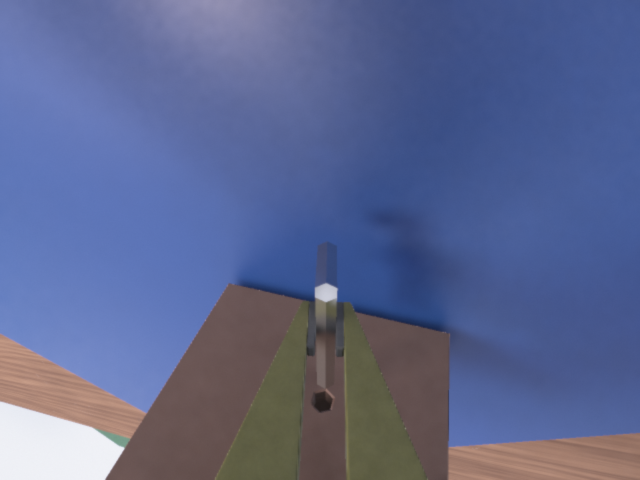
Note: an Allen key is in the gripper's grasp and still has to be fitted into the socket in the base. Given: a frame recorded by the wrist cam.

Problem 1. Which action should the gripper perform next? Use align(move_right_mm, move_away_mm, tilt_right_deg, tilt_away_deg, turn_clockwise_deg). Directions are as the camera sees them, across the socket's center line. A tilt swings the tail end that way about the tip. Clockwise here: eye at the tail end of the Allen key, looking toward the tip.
align(-0.9, -2.7, 0, -7, 14)
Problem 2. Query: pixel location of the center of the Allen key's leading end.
(325, 380)
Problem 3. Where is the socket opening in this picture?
(322, 400)
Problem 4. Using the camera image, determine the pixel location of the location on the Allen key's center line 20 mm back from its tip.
(325, 336)
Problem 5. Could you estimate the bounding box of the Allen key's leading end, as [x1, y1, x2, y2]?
[317, 372, 334, 389]
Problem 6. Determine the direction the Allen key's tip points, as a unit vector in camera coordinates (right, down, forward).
[0.01, 0.82, 0.57]
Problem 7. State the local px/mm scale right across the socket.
3.2
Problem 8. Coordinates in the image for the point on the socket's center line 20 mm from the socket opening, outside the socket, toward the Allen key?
(322, 368)
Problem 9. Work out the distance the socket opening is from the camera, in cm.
11.8 cm
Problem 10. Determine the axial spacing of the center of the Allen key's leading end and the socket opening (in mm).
8
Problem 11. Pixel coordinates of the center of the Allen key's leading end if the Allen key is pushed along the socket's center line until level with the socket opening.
(325, 391)
